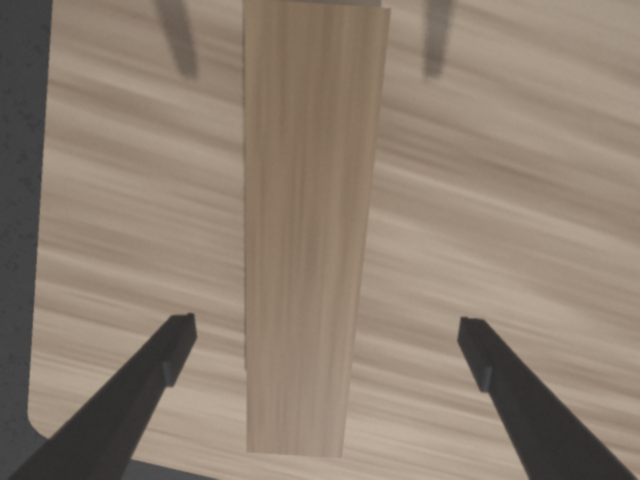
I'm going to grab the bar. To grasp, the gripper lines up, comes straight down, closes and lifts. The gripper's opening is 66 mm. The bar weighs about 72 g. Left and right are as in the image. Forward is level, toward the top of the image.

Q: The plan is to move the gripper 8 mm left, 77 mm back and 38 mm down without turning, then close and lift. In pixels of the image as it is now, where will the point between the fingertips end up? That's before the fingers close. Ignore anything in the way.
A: (304, 435)

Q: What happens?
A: It's held firmly, and lifts cleanly.

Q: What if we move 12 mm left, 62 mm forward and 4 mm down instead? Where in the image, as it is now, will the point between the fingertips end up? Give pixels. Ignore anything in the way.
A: (269, 62)

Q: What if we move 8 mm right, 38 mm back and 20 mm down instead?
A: (352, 392)
